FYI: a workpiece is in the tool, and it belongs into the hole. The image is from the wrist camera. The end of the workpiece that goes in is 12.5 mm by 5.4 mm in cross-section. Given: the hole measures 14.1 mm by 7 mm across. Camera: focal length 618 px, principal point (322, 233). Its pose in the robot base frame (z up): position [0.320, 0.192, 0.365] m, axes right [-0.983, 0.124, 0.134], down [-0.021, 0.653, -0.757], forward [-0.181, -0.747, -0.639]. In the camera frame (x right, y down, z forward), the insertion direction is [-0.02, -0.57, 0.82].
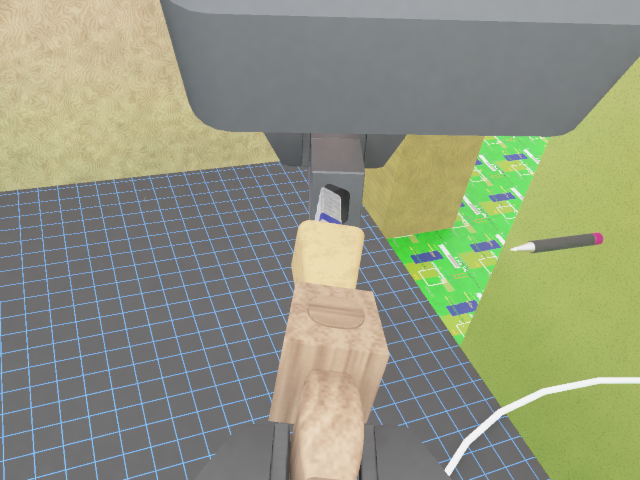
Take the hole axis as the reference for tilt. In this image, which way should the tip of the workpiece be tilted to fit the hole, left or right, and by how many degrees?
Left, 2 degrees
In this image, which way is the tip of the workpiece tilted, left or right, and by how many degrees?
Right, 2 degrees
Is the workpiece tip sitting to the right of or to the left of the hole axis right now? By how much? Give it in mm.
left, 2 mm
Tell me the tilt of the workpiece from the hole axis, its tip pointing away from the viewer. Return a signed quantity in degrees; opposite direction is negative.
-1
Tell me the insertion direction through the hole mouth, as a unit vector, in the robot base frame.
[-0.11, -0.99, -0.10]
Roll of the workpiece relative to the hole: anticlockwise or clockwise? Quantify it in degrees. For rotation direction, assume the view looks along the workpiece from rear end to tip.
clockwise, 7°
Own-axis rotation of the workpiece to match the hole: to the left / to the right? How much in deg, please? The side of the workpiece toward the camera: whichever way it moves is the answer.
left, 7°
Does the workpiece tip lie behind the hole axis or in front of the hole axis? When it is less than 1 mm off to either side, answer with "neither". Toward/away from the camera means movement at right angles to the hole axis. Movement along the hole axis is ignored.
in front
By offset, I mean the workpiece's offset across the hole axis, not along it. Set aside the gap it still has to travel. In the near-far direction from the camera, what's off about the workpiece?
It's too near the camera.
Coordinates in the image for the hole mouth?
(336, 206)
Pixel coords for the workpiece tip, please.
(327, 207)
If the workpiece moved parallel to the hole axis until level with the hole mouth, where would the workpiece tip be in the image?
(326, 195)
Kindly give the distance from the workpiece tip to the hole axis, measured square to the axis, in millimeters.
4 mm
